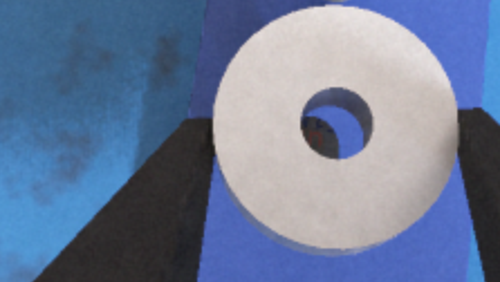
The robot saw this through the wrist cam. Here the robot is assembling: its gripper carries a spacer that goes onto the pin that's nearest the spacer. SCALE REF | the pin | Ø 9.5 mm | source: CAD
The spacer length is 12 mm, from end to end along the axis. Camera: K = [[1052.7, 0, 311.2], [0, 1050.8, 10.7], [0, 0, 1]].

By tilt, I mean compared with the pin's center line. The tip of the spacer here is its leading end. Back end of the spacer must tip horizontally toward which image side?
Left

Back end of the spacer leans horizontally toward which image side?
Right

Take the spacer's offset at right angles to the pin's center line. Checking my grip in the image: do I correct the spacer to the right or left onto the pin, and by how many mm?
Left, 3 mm

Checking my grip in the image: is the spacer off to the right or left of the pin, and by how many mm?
Right, 3 mm
